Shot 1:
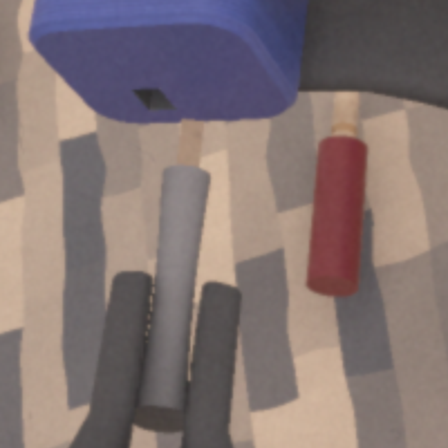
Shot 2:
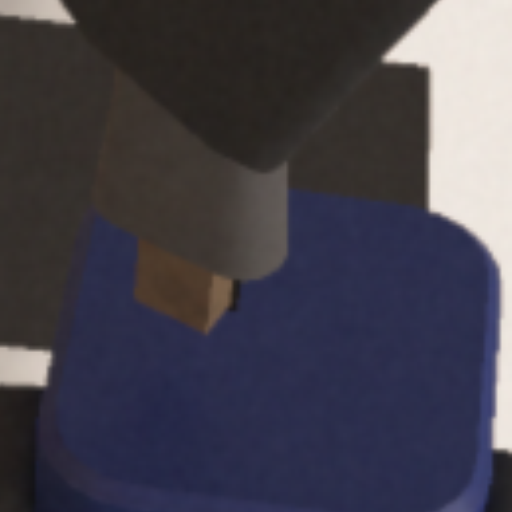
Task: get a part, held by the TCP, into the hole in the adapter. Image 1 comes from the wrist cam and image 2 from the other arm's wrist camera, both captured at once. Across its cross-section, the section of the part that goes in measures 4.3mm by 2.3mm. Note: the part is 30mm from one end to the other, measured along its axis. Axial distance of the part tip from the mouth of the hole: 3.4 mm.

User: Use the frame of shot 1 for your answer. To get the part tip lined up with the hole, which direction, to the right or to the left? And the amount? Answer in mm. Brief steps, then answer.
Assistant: Leading end at [191, 128], hole at [153, 99]
Gap along the axis ≈ 3.4 mm
Pushed straight in, it lands at [196, 98]
Its miss has a component of 41.6 px to the right
Scale that way ≈ 9.6 px/mm
Offset = 41.6 / 9.6 = 4.3 mm
Answer: Left, 4.3 mm
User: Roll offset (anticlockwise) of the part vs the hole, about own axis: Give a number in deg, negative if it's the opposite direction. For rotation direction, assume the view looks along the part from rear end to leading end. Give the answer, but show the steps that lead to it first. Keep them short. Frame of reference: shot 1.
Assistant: Across its leading end, its midline runs from [180, 127] to [203, 129]
Matched to the hole, that would run from [181, 128] to [202, 127]
So it's rolled about 23° clockwise
Answer: -23
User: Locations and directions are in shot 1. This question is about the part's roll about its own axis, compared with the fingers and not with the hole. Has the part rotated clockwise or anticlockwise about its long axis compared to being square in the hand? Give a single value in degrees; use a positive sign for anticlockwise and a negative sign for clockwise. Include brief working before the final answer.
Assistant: Across its leading end, its midline runs from [180, 127] to [203, 129]
Square in the fingers, that would run from [180, 127] to [203, 129]
So it's rolled about 0°
Answer: 0
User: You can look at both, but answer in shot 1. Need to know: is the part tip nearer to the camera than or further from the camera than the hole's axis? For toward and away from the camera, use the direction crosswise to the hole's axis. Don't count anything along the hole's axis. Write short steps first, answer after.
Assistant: Shot 1: leading end at [191, 128], hole at [153, 99]
Shot 2: leading end at [181, 303], hole at [192, 282]
Let g be the gap along the axis, d the offset away from shot 1's camera, and s the offset to the right in shot 1
s ≈ 4.3 mm
In shot 1 it looks 2.3 mm out along the axis: 0.91 g + 0.41 d - 0.01 s = 2.3
In shot 2 it looks -0.4 mm across the axis (right is positive): -0.89 d - 0.46 s = -0.4
Solving: g = 3.4 mm, d = -1.8 mm
Answer: Nearer
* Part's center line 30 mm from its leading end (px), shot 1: [160, 415]
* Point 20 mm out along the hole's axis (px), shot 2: [220, 2]
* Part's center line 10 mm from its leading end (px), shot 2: [194, 169]
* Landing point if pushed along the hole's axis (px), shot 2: [177, 346]
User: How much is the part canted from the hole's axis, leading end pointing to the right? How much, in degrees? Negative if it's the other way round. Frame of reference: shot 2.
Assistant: 0
